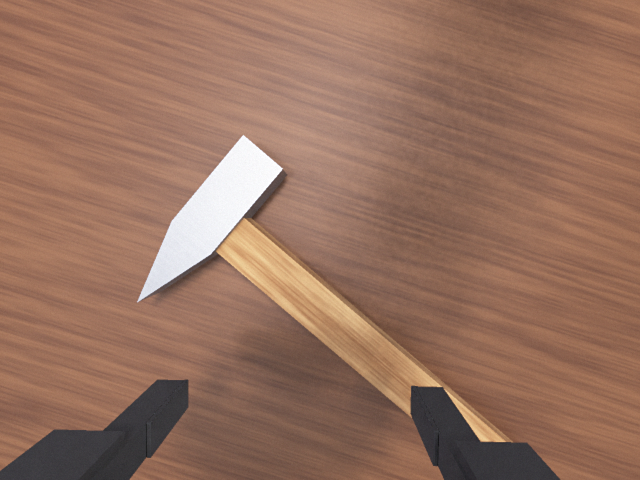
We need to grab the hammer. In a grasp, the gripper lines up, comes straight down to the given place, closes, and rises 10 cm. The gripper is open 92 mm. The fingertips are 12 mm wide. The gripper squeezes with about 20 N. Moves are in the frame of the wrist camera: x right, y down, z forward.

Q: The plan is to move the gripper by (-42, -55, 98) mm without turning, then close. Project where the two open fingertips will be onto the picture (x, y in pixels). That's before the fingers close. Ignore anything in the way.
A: (174, 253) and (312, 256)

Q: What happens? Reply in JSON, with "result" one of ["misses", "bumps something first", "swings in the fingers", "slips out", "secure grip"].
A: {"result": "bumps something first"}

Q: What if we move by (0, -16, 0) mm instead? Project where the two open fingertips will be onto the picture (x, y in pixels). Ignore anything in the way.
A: (188, 353) and (410, 359)

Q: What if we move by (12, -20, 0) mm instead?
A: (217, 346) and (439, 351)

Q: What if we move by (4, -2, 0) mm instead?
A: (199, 388) and (420, 394)
